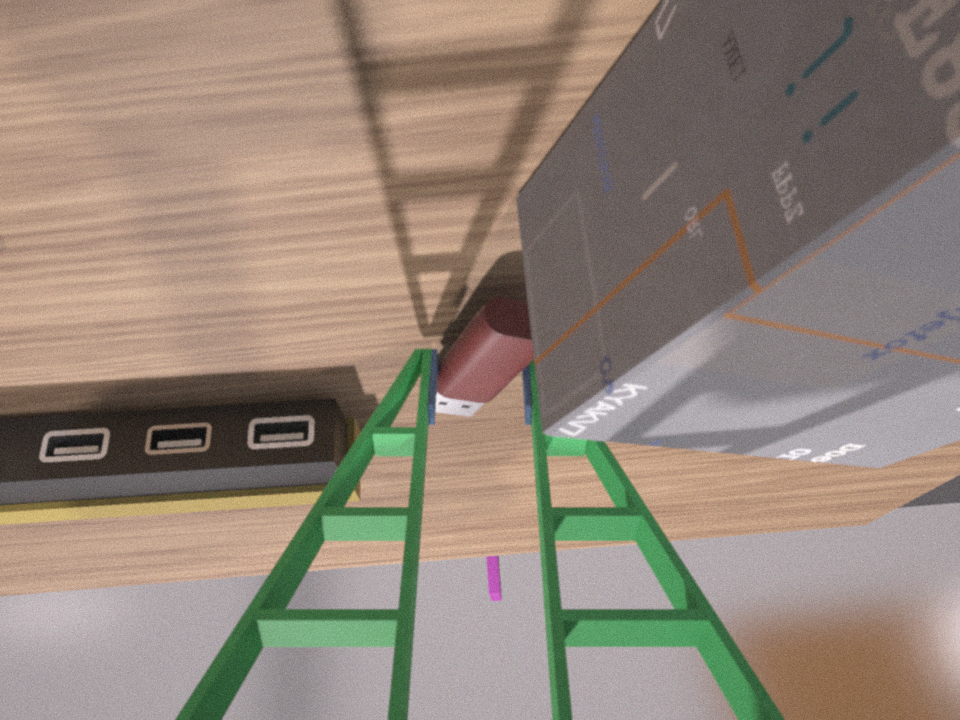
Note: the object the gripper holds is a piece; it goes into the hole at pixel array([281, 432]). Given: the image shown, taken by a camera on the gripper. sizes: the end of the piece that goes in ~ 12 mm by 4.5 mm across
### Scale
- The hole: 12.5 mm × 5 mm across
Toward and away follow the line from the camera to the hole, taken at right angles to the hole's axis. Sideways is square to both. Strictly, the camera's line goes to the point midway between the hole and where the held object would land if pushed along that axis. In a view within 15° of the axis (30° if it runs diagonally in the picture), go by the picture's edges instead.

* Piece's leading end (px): (446, 404)
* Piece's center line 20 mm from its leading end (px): (477, 369)
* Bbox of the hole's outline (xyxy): [252, 420, 309, 444]
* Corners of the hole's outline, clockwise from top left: (254, 423), (309, 420), (308, 440), (252, 444)
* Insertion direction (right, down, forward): [0.00, 0.44, 0.90]
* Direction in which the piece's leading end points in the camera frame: [-0.35, 0.41, 0.84]
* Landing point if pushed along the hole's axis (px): (447, 409)

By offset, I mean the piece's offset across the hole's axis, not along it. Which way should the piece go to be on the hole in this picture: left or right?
left

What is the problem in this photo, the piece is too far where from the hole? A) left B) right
B

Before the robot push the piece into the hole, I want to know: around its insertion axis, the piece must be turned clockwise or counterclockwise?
Counterclockwise

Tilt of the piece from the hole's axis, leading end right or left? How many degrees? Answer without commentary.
18° left

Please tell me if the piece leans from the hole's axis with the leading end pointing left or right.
Left

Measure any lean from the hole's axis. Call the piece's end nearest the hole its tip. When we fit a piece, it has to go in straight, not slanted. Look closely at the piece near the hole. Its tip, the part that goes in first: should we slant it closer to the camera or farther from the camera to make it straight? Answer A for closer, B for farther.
A

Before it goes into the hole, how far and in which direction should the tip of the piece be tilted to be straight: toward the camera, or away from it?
9° toward the camera
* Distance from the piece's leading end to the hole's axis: 38.0 mm
